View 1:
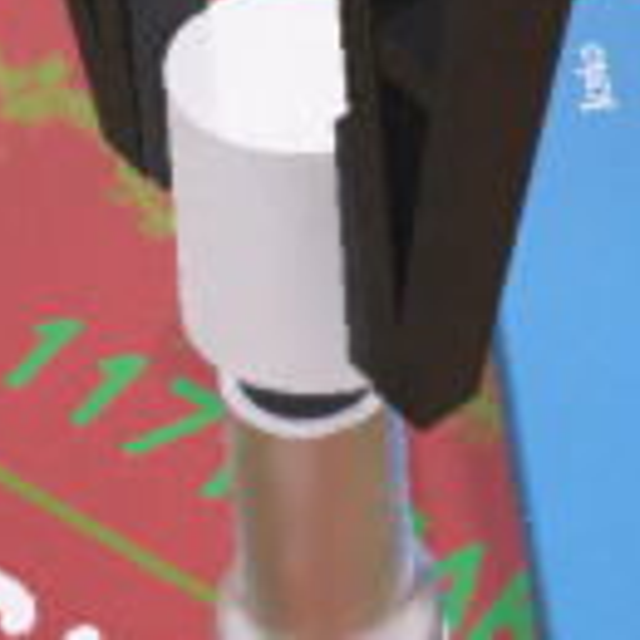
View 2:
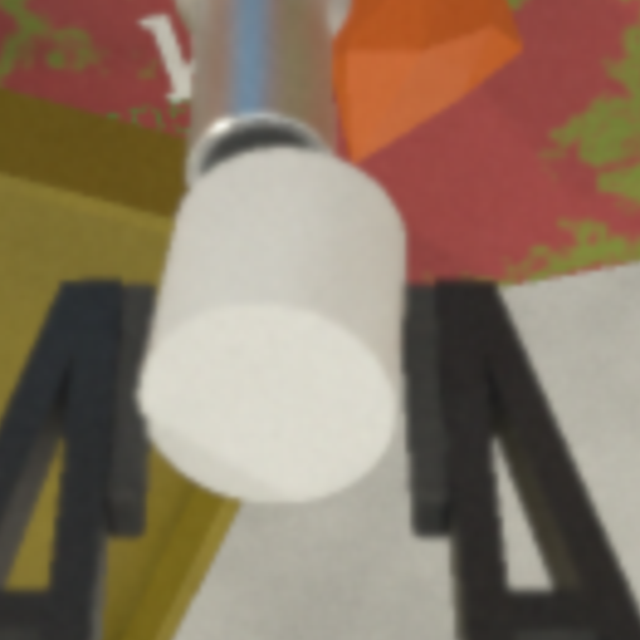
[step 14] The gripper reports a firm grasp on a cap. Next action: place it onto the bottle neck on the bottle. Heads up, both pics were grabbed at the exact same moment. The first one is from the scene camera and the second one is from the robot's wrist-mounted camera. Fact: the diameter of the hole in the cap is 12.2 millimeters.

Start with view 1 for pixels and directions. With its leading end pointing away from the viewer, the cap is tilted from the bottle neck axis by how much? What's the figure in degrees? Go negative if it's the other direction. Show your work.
Leading end at (322, 300)
10 mm back along its center line: (316, 165)
If it were straight, that would be at (313, 181)
The difference has a component of 16.6 px away from the viewer
At about 12.78 px/mm, that's 16.6 / 12.78 = 1.3 mm
Its rear end leans asin(1.3 / 10) = 7° that way, so its leading end points toward the viewer
=> -7
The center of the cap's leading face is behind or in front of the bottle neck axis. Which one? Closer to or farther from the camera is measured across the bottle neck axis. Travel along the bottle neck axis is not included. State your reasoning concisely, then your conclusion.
View 1: leading end at (322, 300), bottle neck at (309, 362)
View 2: leading end at (290, 242), bottle neck at (261, 174)
Let g be the gap along the axis, d the offset away from view 1's camera, and s the offset to the right in view 1
s ≈ 1.1 mm
In view 1 it looks 3.4 mm out along the axis: 0.66 g + 0.75 d = 3.4
In view 2 it looks 4.8 mm out along the axis: 0.65 g - 0.42 d - 0.63 s = 4.8
Solving: g = 7.3 mm, d = -1.9 mm
=> in front
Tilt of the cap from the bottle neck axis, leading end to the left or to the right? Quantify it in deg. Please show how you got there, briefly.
Leading end at (322, 300)
10 mm back along its center line: (316, 165)
If it were straight, that would be at (313, 181)
The difference has a component of 4.4 px to the right
At about 17.54 px/mm, that's 4.4 / 17.54 = 0.3 mm
Its rear end leans asin(0.3 / 10) = 2° that way, so its leading end points to the left
=> 2° left
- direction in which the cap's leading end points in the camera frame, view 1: [-0.01, 0.88, 0.47]
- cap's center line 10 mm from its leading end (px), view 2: (277, 332)
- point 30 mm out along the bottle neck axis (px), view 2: (258, 487)
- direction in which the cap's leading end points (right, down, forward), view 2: [0.09, -0.51, 0.86]
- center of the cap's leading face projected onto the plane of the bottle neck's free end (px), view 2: (290, 175)
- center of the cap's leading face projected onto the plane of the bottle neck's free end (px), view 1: (329, 383)
